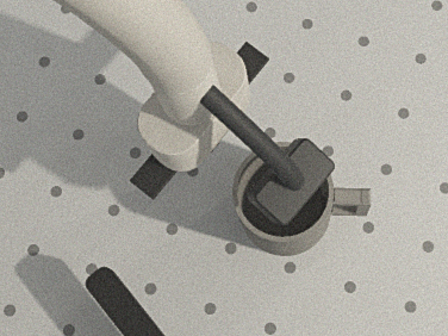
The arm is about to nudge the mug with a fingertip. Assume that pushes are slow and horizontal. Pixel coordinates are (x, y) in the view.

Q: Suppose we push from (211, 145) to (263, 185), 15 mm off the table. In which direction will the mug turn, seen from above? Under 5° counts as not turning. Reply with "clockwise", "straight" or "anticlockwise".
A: straight

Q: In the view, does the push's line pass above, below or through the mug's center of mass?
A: Through it

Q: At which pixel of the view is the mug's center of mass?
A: (292, 203)
